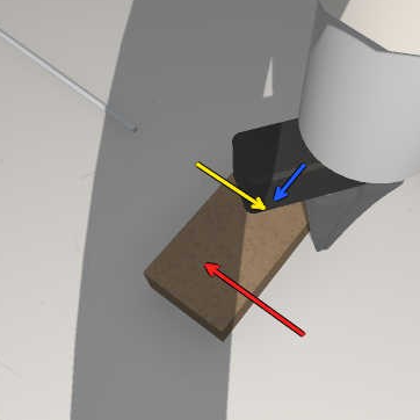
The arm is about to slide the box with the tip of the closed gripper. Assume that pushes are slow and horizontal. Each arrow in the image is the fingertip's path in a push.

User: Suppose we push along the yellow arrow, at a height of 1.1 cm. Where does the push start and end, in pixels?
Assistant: From (197, 164) to (263, 207)

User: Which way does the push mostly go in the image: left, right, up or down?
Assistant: right

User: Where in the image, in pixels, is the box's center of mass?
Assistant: (240, 239)

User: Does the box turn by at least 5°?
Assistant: Yes.
